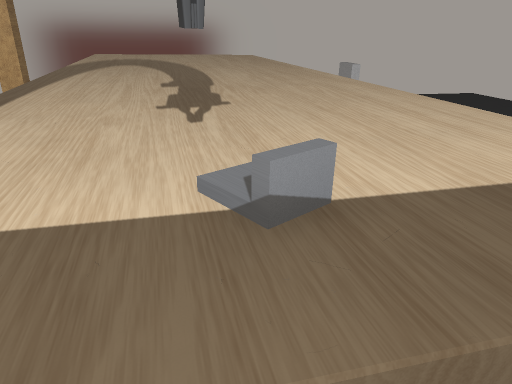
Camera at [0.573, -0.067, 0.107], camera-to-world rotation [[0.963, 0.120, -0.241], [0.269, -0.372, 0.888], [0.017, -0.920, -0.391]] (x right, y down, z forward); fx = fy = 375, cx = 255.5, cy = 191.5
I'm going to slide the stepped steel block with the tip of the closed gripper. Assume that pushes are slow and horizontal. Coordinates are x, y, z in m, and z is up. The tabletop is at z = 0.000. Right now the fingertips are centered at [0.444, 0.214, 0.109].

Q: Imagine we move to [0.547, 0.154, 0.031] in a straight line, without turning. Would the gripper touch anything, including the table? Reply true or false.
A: true
